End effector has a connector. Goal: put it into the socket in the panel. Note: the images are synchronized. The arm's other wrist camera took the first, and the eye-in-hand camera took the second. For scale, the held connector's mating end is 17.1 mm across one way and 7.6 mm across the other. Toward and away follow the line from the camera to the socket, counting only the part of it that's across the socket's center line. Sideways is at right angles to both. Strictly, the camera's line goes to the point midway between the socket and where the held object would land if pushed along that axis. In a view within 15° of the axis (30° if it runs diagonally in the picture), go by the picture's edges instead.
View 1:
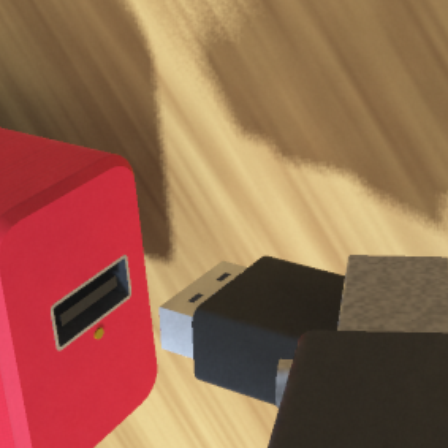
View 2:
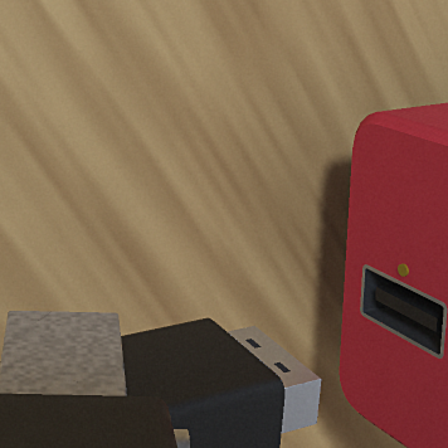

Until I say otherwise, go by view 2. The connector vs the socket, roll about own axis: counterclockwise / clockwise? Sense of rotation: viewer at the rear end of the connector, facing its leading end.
clockwise
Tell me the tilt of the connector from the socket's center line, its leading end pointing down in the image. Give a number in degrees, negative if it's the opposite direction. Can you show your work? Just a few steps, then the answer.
Leading end at [285, 372]
20 mm back along its center line: [172, 400]
If it were straight, that would be at [173, 401]
The difference has a component of 1.4 px up in the image
At about 7.19 px/mm, that's 1.4 / 7.19 = 0.2 mm
Its rear end leans asin(0.2 / 20) = 1° that way, so its leading end points down in the image
Final answer: 1
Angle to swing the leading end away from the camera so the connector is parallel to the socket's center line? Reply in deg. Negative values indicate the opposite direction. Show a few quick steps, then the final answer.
Leading end at [285, 372]
20 mm back along its center line: [172, 400]
If it were straight, that would be at [173, 401]
The difference has a component of 0.6 px away from the camera
At about 3.11 px/mm, that's 0.6 / 3.11 = 0.2 mm
Its rear end leans asin(0.2 / 20) = 1° that way, so its leading end points toward the camera
Final answer: 1
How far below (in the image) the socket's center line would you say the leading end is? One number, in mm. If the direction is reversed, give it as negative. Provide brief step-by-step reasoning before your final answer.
Leading end at [285, 372], socket at [401, 309]
Gap along the axis ≈ 22.5 mm
Pushed straight in, it lands at [397, 343]
Its miss has a component of 32.0 px down in the image
Scale that way ≈ 6.42 px/mm
Offset = 32.0 / 6.42 = 5.0 mm
Final answer: 5.0
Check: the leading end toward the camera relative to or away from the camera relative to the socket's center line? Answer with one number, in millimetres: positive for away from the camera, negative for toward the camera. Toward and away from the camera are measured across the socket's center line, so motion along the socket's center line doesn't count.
3.4
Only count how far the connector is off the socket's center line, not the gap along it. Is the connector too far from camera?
Yes
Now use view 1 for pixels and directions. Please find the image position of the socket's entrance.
[93, 301]
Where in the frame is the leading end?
[192, 302]
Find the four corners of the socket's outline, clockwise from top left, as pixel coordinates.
[52, 308], [124, 257], [129, 294], [59, 348]
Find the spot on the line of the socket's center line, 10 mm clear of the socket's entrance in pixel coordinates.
[136, 315]
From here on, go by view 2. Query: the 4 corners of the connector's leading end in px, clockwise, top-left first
[255, 324], [322, 378], [317, 424], [251, 366]
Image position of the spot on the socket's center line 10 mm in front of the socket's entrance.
[352, 321]
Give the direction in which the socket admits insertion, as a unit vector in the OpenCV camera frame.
[0.90, -0.10, 0.42]
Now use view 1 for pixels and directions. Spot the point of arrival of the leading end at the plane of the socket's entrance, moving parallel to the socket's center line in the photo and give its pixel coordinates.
[89, 271]
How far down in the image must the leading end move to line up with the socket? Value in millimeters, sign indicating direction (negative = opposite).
4.6
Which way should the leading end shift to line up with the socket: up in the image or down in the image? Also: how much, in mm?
down, 4.6 mm
